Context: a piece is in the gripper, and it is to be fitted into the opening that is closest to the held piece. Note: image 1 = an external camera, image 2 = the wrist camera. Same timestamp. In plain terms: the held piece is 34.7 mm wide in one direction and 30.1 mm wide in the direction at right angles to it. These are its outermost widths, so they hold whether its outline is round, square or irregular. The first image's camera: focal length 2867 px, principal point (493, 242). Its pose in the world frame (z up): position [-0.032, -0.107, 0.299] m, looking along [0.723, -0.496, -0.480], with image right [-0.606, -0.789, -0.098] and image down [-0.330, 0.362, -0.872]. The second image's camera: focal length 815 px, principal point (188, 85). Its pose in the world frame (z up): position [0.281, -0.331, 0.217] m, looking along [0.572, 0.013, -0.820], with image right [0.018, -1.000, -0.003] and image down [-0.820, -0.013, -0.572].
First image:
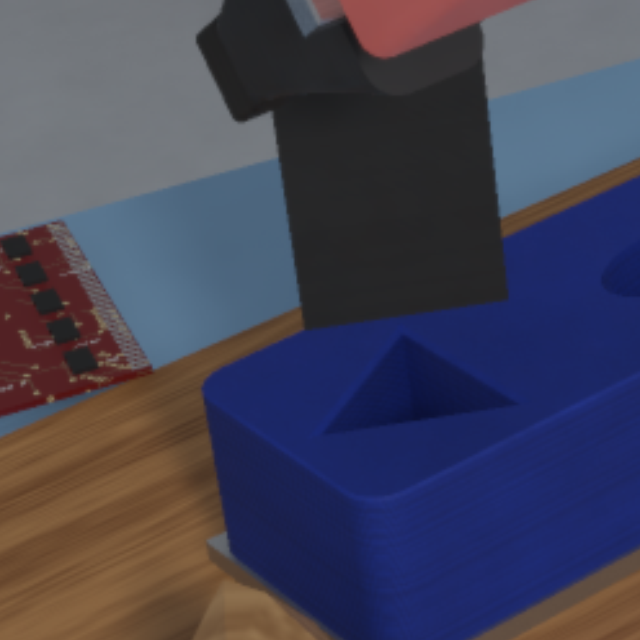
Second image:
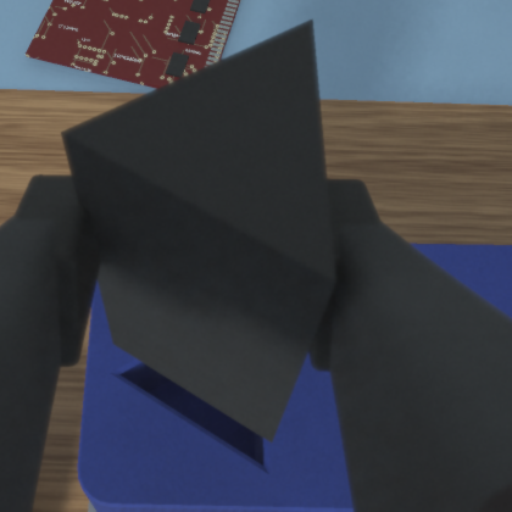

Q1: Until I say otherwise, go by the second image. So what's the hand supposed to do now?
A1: It's lined up and straight, so push it straight in.
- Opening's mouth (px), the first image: (413, 386)
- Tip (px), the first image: (400, 286)
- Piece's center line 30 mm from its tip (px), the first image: (380, 130)
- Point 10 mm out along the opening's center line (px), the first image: (407, 337)
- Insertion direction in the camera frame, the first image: [0.10, 0.87, 0.48]
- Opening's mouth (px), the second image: (214, 375)
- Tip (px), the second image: (216, 346)
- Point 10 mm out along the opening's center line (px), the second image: (215, 361)
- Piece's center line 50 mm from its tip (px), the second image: (226, 238)
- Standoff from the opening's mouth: 20.1 mm
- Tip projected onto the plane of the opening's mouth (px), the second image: (214, 375)
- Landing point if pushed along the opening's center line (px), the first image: (413, 386)
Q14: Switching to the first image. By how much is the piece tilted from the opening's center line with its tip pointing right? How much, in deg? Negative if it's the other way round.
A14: 0
